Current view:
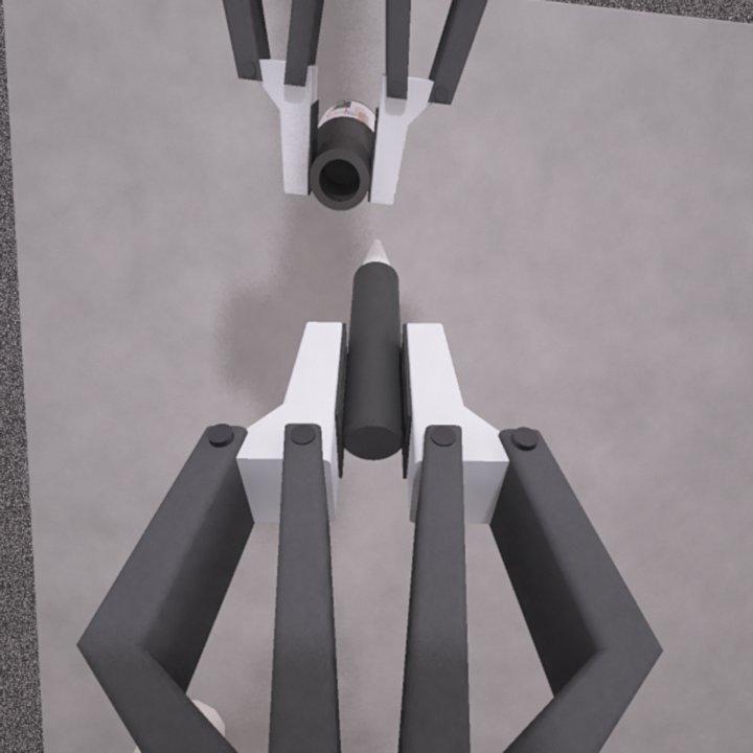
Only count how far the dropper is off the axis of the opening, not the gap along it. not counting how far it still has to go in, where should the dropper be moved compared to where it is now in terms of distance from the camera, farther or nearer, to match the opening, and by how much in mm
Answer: nearer, 11.7 mm

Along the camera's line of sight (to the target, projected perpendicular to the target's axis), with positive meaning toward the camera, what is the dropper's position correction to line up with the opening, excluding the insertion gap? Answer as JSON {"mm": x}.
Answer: {"mm": 11.7}

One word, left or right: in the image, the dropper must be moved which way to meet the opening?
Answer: left

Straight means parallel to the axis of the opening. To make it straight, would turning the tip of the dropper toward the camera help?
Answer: No

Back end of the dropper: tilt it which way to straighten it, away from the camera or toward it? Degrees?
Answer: Toward the camera, 8.2°
